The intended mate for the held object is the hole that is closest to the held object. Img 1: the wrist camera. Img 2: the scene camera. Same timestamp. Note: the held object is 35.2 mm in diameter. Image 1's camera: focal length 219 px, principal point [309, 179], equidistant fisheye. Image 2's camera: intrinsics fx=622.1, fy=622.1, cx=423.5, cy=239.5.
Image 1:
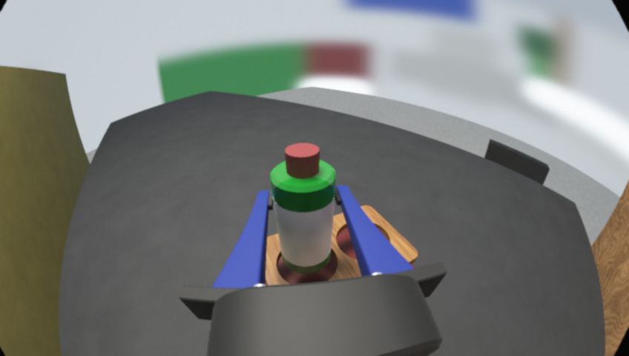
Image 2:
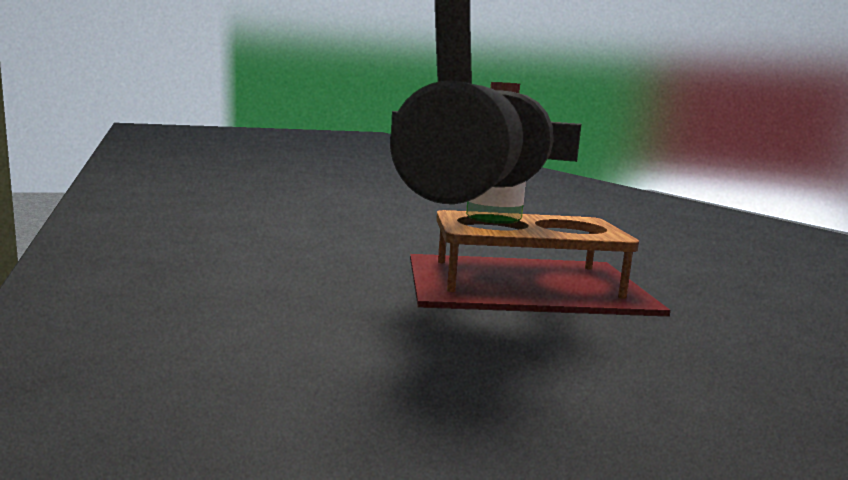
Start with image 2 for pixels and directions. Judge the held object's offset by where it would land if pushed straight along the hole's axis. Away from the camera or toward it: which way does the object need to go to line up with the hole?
toward
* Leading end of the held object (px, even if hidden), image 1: [306, 255]
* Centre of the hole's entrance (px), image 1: [306, 261]
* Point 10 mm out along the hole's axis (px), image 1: [306, 252]
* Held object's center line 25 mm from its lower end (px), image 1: [305, 232]
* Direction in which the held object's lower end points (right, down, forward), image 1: [0.02, 0.85, 0.53]
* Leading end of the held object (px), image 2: [493, 218]
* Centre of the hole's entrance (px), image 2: [492, 222]
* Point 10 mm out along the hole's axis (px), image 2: [494, 206]
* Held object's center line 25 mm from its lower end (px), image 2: [497, 179]
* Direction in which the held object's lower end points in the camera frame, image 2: [-0.06, 0.97, 0.22]
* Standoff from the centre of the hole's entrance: 1.9 mm
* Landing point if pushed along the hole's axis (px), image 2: [493, 221]
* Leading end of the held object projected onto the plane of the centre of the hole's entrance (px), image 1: [306, 257]
